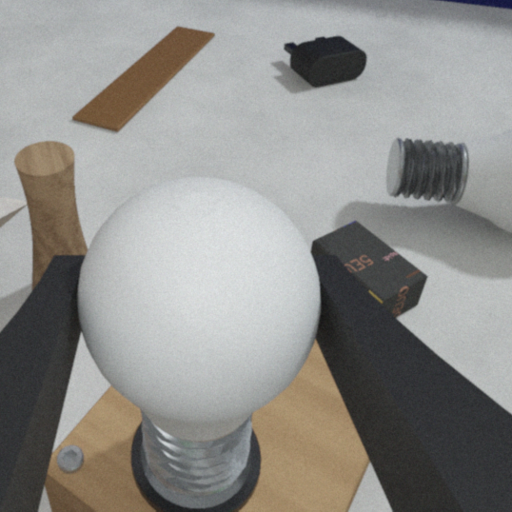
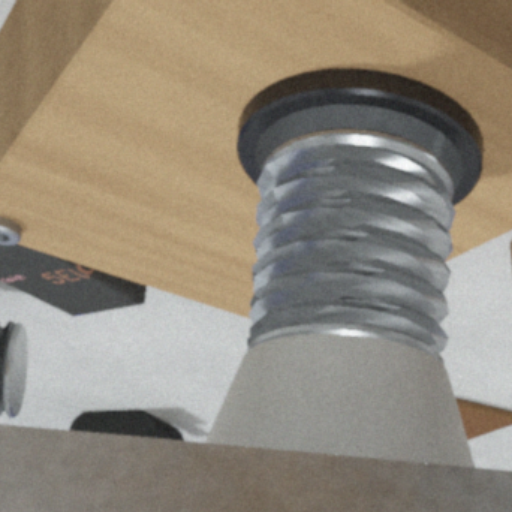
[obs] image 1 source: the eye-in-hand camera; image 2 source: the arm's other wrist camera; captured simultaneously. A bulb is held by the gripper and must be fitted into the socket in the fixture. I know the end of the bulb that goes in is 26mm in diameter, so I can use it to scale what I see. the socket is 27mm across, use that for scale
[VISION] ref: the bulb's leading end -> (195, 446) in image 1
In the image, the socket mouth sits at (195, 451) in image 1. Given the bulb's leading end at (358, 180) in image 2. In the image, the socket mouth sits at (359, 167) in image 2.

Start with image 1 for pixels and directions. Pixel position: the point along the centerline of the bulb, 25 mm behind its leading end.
(196, 386)
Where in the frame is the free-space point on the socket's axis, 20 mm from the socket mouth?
(197, 405)
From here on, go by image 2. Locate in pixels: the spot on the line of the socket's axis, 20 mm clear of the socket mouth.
(347, 313)
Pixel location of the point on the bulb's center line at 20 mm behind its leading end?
(348, 326)
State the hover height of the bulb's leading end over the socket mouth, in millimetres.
1.6
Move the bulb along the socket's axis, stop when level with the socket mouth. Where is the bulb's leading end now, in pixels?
(359, 168)
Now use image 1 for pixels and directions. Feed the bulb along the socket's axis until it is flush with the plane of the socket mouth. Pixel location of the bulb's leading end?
(195, 450)
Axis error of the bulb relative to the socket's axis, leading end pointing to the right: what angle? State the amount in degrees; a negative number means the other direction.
+1
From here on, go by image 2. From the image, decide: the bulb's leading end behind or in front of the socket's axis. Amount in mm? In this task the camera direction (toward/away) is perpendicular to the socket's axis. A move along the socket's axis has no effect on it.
0.3 mm behind
